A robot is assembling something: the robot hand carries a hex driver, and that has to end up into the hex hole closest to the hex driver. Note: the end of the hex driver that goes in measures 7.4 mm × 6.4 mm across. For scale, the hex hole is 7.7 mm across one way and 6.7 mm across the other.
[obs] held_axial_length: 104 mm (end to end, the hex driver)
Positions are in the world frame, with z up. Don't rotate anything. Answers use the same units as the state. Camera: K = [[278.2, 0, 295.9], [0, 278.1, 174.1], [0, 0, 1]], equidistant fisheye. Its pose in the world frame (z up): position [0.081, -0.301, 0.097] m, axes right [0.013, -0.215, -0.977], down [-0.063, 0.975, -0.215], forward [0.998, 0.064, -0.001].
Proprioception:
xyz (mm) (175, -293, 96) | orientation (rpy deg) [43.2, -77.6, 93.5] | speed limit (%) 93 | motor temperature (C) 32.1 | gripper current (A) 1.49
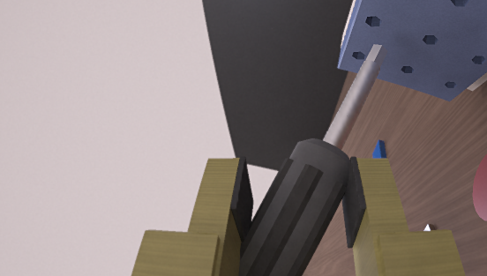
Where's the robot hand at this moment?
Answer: (175, -293, 96)

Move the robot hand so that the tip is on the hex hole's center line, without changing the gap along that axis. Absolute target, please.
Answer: (175, -293, 100)
